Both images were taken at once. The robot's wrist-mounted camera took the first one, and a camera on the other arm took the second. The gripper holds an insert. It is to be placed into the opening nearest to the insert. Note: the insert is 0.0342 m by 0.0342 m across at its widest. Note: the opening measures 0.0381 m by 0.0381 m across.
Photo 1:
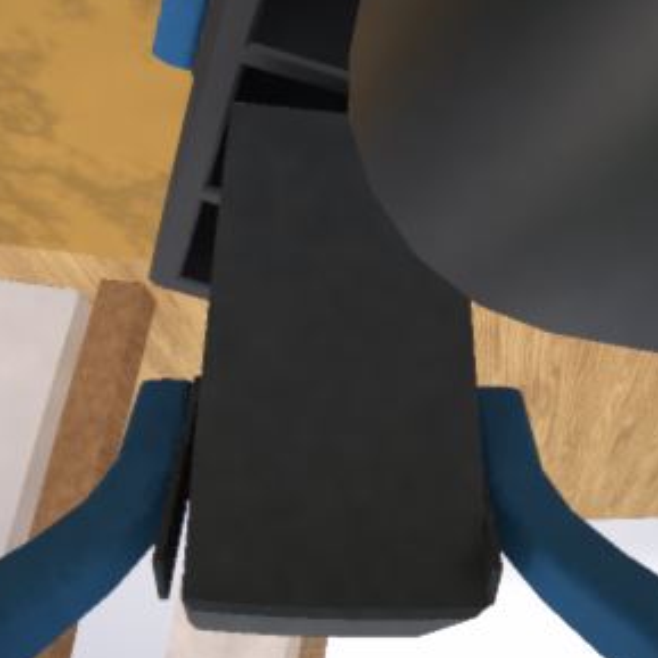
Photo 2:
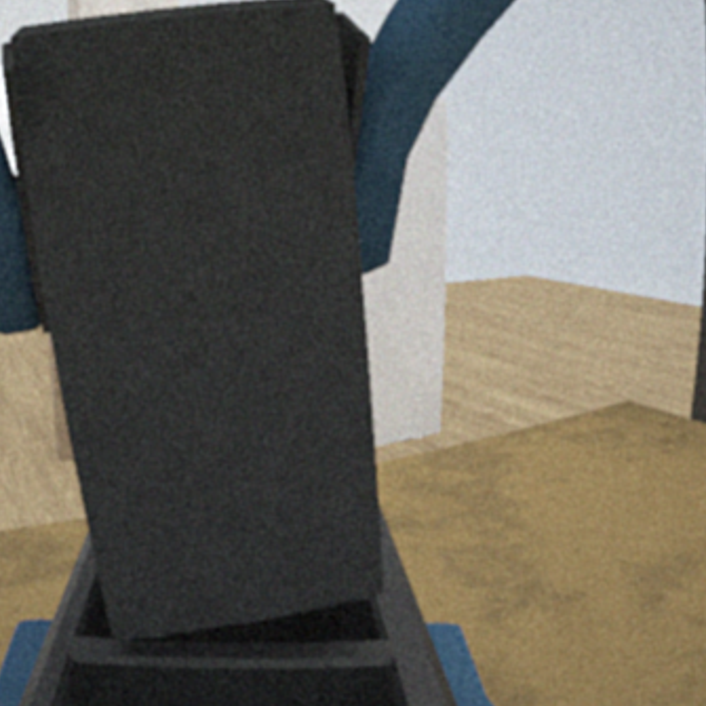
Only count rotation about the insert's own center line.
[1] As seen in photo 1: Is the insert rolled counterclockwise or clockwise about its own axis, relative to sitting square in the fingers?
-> Clockwise
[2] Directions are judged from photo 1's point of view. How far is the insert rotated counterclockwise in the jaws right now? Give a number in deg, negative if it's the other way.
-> -6.7
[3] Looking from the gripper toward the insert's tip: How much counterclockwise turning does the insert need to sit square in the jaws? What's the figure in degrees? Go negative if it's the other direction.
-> 6.7
